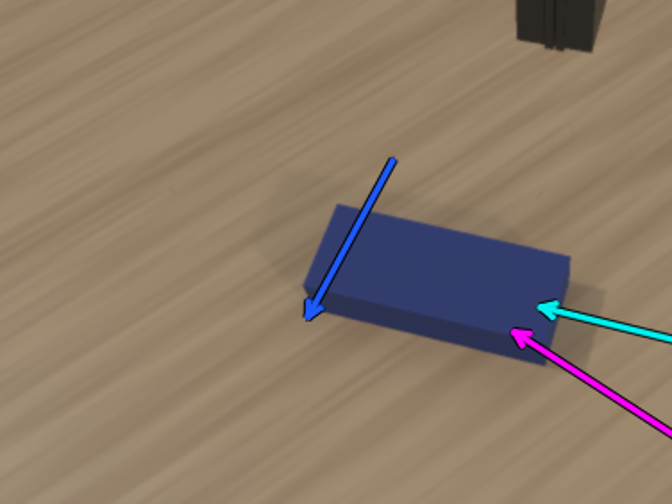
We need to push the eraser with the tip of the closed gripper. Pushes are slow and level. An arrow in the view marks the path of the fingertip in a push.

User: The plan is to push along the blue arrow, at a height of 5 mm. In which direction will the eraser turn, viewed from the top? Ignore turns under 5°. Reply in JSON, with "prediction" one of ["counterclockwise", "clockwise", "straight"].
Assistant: {"prediction": "counterclockwise"}
